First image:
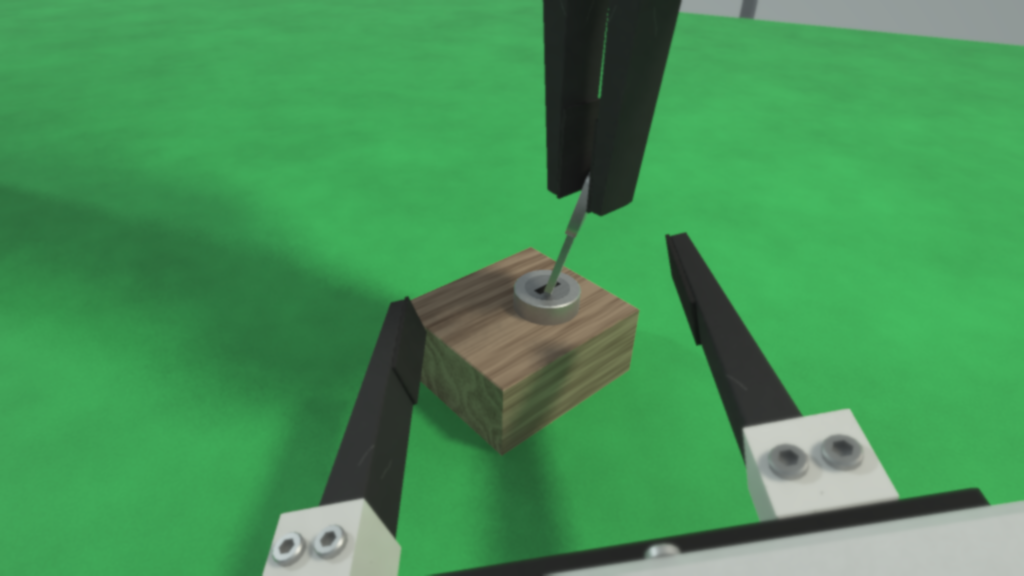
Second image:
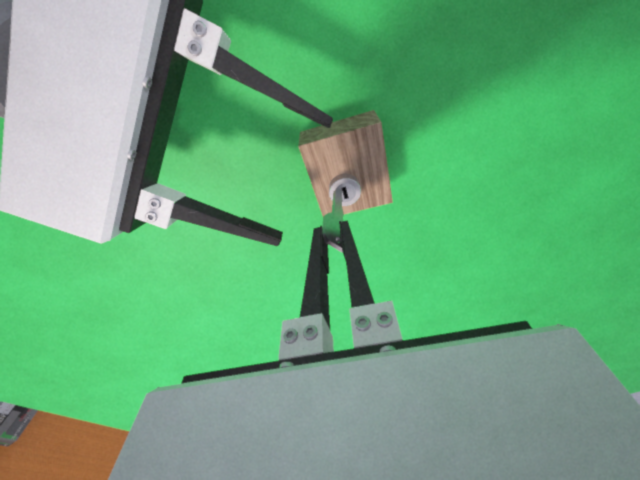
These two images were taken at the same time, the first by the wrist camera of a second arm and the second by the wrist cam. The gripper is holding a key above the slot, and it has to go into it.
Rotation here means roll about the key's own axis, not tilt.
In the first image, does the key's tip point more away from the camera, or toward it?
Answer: away

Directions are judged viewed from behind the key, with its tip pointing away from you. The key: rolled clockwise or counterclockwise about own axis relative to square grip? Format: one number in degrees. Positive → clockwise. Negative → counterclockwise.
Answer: -32

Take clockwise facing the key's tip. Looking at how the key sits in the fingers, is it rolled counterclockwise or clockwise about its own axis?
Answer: clockwise
